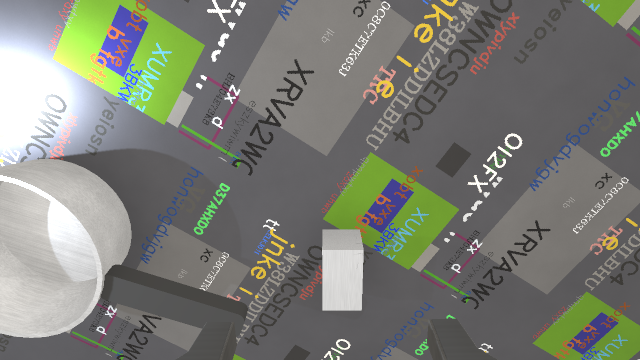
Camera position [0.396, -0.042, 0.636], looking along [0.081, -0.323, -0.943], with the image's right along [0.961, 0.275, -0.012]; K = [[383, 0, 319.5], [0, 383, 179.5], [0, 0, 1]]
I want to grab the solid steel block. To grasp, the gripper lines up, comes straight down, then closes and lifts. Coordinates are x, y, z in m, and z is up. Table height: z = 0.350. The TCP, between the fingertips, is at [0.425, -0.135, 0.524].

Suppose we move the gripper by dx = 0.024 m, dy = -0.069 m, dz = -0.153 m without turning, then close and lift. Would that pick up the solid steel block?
Yes.

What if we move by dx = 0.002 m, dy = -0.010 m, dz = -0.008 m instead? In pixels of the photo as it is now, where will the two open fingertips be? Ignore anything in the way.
[240, 341] and [417, 338]

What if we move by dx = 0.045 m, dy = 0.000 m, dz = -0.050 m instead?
[346, 282] and [487, 280]

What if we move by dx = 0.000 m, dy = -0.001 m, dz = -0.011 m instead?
[241, 314] and [419, 312]

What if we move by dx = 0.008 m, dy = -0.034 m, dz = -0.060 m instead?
[262, 306] and [390, 304]

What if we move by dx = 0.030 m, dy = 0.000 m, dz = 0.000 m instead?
[315, 352] and [504, 349]

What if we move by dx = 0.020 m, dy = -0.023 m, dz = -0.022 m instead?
[280, 350] and [439, 348]
